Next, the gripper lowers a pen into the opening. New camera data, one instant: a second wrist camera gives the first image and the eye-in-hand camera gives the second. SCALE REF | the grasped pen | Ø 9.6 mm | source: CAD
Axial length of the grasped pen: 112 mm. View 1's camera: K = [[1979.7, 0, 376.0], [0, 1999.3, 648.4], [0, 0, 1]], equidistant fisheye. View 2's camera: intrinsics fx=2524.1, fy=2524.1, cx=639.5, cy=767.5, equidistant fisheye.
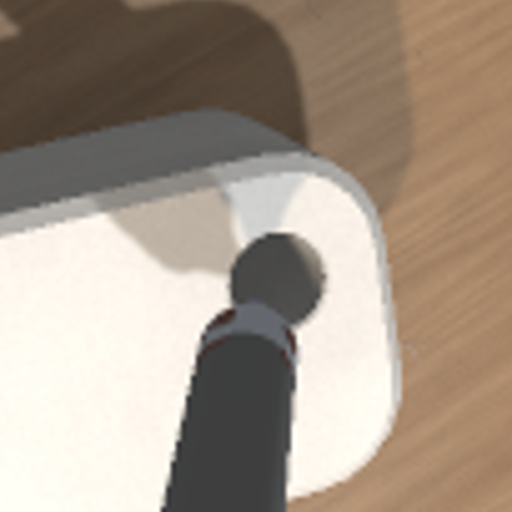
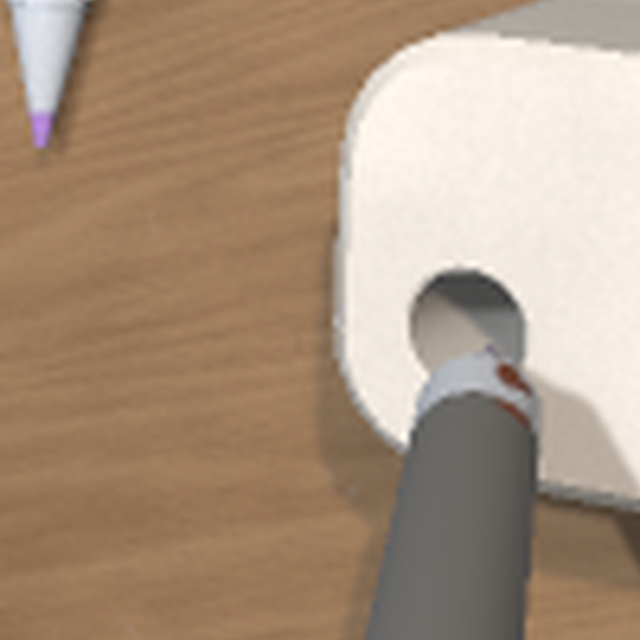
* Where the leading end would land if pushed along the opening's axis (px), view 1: (244, 292)
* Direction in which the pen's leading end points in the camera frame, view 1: [-0.01, -0.45, 0.89]
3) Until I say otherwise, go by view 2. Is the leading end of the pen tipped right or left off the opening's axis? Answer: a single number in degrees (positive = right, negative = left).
-20
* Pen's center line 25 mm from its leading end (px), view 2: (472, 455)
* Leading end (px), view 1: (256, 302)
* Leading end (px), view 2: (488, 351)
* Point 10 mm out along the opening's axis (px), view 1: (309, 305)
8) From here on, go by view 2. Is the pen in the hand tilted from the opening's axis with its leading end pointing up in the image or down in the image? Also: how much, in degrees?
2 degrees up
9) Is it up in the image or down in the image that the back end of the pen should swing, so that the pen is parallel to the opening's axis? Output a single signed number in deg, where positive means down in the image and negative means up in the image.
-2
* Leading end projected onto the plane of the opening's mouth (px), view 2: (508, 338)
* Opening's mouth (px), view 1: (278, 282)
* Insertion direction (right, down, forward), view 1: [-0.35, -0.39, 0.85]
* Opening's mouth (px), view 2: (464, 333)
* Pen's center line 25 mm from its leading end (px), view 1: (243, 383)
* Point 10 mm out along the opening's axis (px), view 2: (416, 364)
